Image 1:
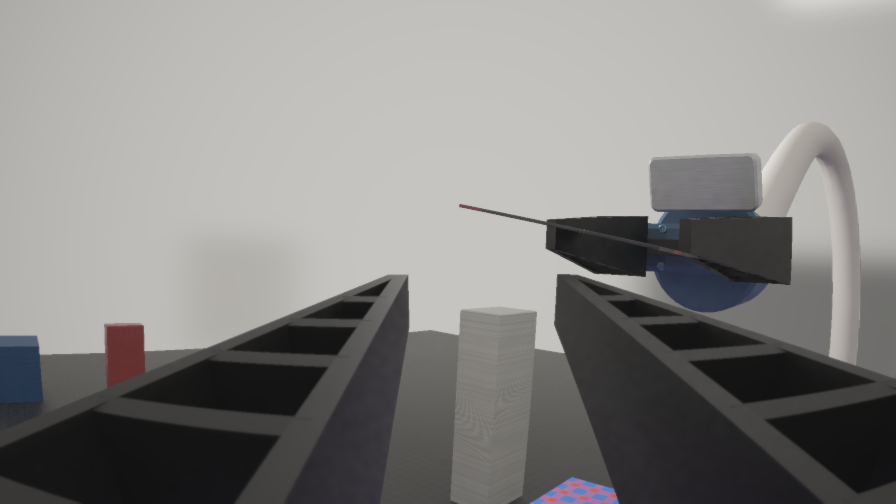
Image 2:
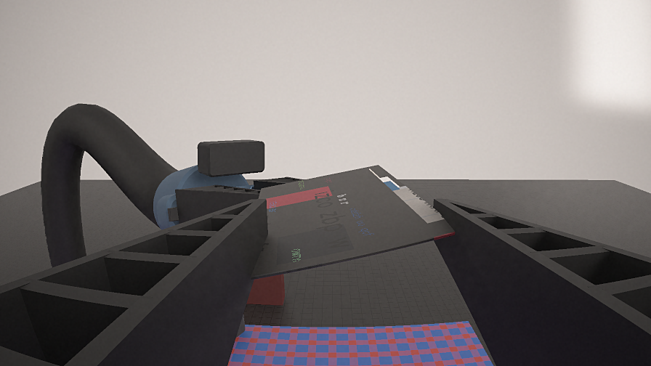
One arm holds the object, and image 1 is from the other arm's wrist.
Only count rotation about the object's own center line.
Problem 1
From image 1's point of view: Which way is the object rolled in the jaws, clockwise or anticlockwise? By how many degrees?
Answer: Clockwise, 10 deg
